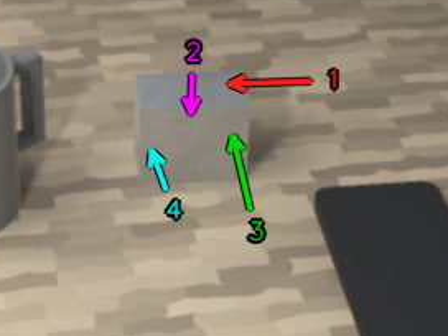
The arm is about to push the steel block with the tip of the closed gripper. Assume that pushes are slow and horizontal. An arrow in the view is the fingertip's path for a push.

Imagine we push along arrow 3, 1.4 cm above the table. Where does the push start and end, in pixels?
From (250, 208) to (233, 136)

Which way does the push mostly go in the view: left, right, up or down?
up

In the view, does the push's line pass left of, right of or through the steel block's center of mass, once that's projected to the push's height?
Right of it

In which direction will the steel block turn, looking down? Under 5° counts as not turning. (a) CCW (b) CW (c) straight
a
